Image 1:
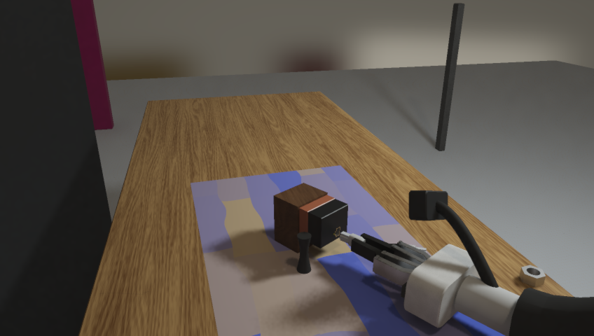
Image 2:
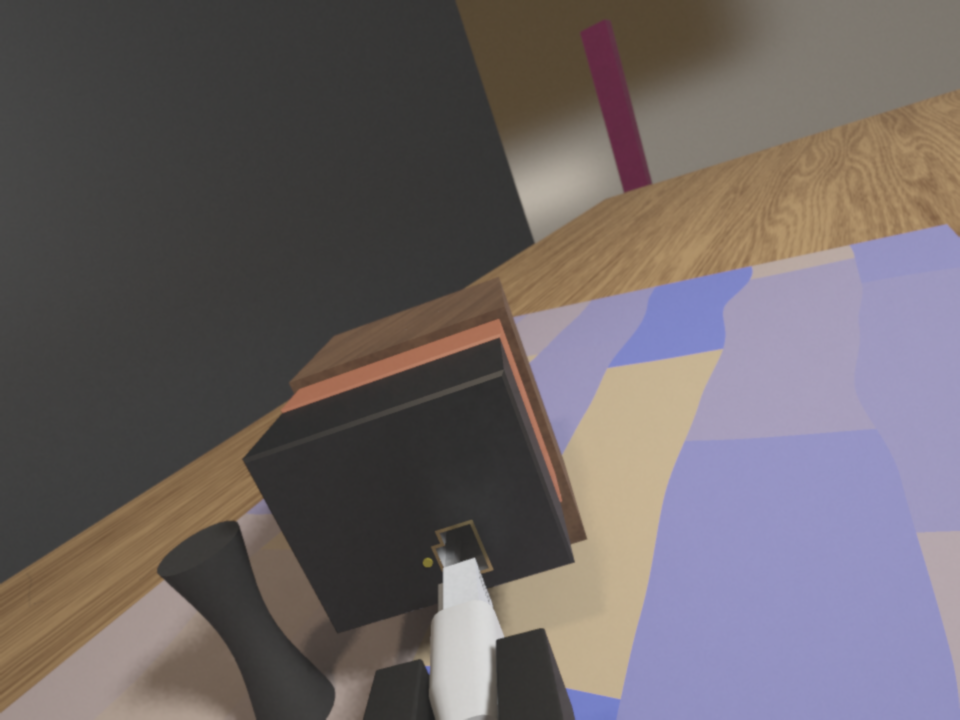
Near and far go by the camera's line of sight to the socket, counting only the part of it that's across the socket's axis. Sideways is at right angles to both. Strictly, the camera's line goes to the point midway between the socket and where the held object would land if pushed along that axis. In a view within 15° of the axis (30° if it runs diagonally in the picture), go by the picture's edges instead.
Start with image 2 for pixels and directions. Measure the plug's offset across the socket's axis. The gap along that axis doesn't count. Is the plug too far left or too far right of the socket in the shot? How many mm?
Right, 1 mm
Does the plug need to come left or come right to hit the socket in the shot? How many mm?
Left, 1 mm
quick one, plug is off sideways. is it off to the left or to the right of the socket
to the right
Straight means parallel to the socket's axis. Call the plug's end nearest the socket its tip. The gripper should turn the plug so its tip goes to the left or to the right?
So the tip goes to the right.
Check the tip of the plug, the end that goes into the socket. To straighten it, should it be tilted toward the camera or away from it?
Toward the camera
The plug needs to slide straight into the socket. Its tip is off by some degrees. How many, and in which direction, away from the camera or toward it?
2.5 degrees, away from the camera.
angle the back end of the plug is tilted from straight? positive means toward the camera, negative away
+2.5°
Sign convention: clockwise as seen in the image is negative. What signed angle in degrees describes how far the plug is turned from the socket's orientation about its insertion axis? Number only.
-2.1
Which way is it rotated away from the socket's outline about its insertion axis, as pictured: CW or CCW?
CW
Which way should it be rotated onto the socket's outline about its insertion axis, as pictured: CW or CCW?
CCW
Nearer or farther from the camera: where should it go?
nearer
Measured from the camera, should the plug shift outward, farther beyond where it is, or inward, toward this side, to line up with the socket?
Inward
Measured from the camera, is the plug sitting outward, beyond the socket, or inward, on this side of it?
Outward
